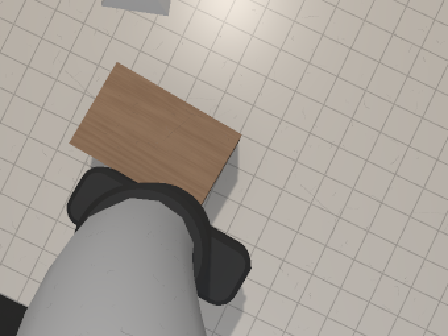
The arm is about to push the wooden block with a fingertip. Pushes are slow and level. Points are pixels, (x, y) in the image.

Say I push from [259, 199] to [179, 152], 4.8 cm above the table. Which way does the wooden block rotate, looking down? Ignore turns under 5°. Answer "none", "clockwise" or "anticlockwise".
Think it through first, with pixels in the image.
In the image, it goes mostly left.
The center of mass is at [161, 142]. Projected to the push's height, it's at [157, 140].
The push's line passes through the center of mass.
Pushing left, through the center of mass, slides it with almost no turn.
Answer: none
